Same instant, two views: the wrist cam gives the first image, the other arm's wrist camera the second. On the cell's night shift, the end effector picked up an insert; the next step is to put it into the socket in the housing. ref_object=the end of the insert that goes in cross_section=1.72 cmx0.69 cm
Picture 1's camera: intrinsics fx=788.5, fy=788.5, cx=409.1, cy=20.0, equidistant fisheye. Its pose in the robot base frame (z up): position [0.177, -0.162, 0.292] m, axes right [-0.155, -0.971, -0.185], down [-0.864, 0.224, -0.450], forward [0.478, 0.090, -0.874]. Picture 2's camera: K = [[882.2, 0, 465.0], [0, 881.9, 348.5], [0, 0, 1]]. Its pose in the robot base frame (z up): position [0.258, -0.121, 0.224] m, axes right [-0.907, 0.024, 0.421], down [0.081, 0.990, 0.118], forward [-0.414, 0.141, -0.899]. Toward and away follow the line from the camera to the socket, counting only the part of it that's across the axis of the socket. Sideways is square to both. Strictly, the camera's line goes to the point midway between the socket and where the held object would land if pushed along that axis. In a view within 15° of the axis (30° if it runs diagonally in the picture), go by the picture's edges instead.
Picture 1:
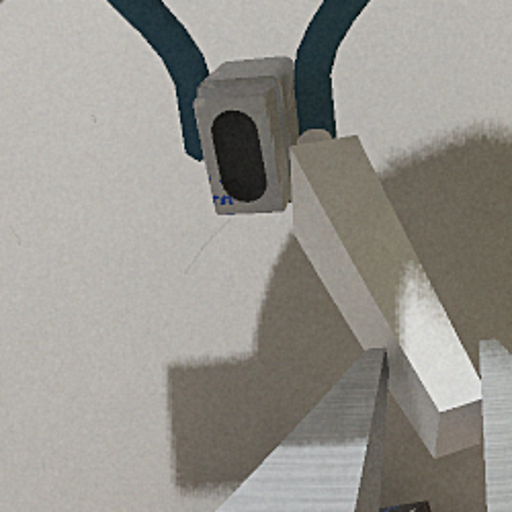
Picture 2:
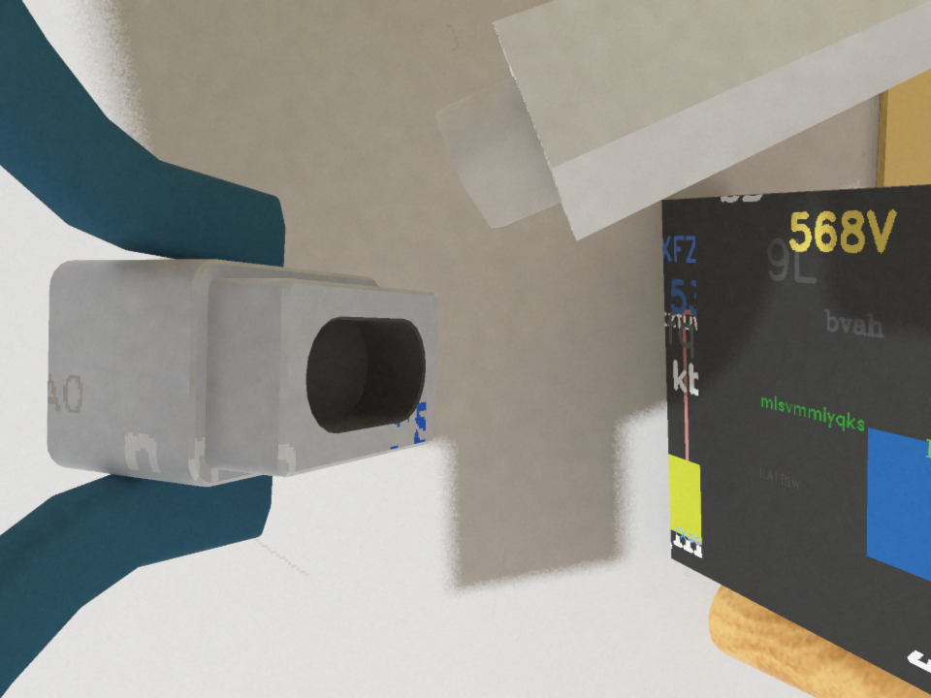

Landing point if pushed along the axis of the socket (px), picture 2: (374, 179)
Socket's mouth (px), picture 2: (372, 372)
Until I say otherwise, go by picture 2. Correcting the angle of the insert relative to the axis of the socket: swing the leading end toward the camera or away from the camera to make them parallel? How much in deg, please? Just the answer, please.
Away, 18 deg
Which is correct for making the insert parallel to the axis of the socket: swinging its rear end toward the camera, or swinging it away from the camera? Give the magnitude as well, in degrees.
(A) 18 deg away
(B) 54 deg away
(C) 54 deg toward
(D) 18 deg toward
D
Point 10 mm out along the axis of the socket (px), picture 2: (474, 378)
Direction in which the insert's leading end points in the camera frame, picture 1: [-0.38, -0.40, 0.83]
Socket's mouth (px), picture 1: (239, 157)
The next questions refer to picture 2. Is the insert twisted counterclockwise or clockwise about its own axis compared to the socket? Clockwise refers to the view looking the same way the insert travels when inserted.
Clockwise
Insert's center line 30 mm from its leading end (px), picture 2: (817, 24)
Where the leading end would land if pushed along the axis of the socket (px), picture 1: (320, 148)
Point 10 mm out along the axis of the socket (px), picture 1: (226, 176)
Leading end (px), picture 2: (466, 175)
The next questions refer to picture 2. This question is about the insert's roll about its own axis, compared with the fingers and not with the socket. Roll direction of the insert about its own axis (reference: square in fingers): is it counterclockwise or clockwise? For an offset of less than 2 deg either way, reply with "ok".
Clockwise
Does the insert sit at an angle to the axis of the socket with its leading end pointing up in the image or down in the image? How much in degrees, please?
Down, 22 deg
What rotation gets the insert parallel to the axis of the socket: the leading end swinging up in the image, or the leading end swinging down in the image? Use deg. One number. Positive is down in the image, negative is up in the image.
-22
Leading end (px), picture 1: (313, 165)
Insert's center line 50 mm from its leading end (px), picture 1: (419, 358)
